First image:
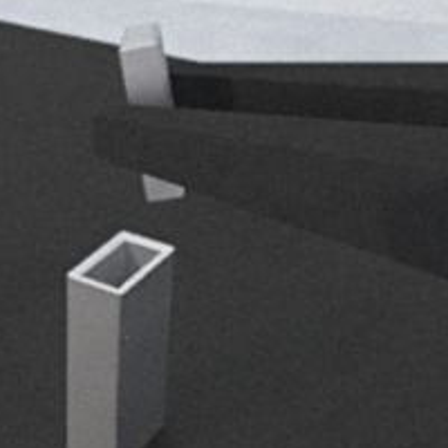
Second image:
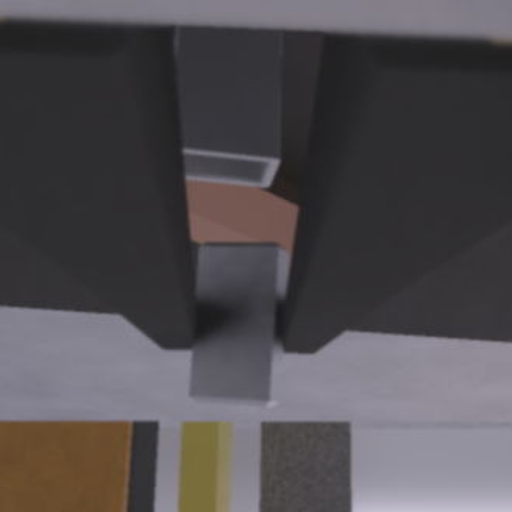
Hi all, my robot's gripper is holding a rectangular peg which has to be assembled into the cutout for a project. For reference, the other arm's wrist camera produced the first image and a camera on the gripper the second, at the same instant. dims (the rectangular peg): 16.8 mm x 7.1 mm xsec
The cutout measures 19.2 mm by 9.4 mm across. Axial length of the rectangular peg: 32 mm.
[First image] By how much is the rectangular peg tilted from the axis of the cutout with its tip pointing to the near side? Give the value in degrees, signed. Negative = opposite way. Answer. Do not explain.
7
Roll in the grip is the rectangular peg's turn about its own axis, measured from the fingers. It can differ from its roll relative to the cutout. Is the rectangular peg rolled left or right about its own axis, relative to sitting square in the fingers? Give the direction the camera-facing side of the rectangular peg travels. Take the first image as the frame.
Right
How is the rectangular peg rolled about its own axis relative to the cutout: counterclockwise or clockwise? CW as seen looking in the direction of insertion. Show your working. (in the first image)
Across its tip, its midline runs from (155, 190) to (179, 187)
Matched to the cutout, that would run from (157, 188) to (178, 189)
So it's rolled about 28° counterclockwise
So: Counterclockwise
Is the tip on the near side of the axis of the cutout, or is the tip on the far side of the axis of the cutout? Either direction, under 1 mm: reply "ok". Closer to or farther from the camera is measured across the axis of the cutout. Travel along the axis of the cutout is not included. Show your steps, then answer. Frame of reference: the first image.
The first image: tip at (167, 189), cutout at (121, 261)
The second image: tip at (244, 244), cutout at (222, 168)
Let g be the gap along the axis, d the offset away from the first image's camera, and s the offset to the right in the first image
s ≈ 8.8 mm
In the first image it looks 14.9 mm out along the axis: 0.86 g + 0.51 d - 0.01 s = 14.9
In the second image it looks 5.0 mm across the axis (right is positive): -0.93 d - 0.37 s = 5.0
Solving: g = 22.7 mm, d = -8.9 mm
So: Near side
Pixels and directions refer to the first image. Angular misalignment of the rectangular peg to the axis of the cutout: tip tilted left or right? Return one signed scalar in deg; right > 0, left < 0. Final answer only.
12
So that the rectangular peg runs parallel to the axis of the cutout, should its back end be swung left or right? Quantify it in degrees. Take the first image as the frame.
12° right
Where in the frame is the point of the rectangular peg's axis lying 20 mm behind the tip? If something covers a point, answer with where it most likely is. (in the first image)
(150, 93)
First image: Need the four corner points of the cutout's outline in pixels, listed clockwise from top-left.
(80, 274), (125, 237), (162, 249), (117, 287)
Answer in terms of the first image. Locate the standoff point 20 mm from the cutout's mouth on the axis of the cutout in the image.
(124, 180)
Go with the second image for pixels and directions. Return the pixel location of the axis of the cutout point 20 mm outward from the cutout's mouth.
(219, 251)
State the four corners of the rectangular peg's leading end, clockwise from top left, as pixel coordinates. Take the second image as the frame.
(206, 241), (275, 242), (282, 246), (215, 245)
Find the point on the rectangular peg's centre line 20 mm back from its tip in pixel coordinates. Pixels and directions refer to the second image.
(238, 342)
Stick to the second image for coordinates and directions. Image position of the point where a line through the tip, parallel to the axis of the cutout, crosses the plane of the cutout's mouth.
(247, 143)
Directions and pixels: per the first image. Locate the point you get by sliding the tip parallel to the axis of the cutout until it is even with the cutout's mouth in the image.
(162, 285)
